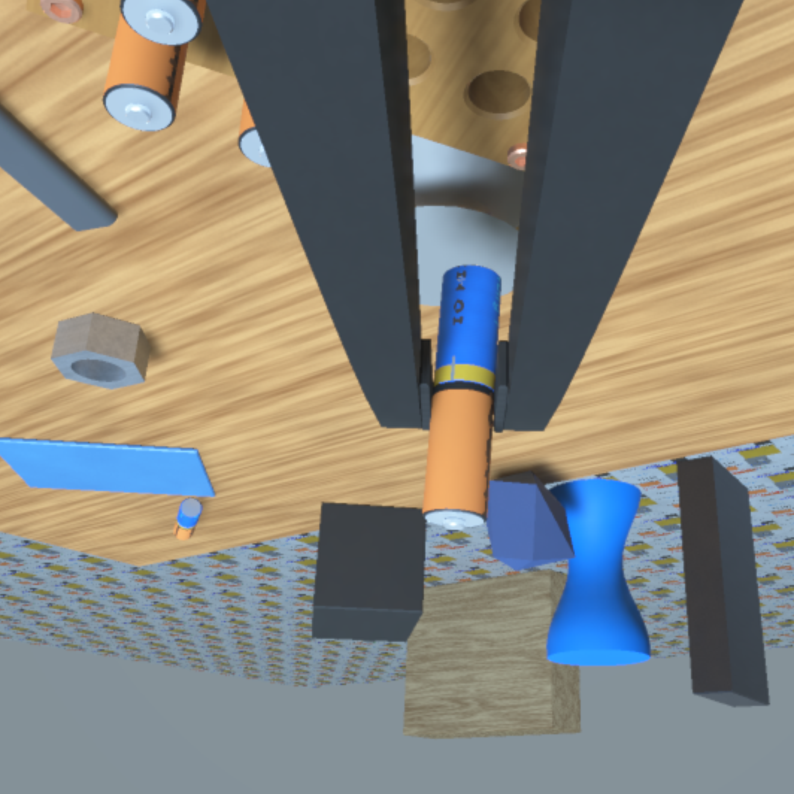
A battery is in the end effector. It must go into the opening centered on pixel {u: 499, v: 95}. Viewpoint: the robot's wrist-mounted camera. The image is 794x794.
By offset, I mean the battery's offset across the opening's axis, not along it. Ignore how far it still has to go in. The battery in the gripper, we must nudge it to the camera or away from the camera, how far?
To the camera, 5.9 mm.

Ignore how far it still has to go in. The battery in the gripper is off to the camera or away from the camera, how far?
Away from the camera, 5.9 mm.

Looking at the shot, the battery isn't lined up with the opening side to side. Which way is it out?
Left

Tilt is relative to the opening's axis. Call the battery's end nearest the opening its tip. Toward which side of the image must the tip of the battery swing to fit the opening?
Left

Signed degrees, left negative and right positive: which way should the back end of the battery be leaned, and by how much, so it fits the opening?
+3°

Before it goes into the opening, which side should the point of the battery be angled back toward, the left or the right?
It should be angled back toward the left.

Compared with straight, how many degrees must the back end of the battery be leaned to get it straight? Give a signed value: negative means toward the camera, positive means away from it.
-2°

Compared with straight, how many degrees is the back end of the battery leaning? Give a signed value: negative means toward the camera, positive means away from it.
+2°
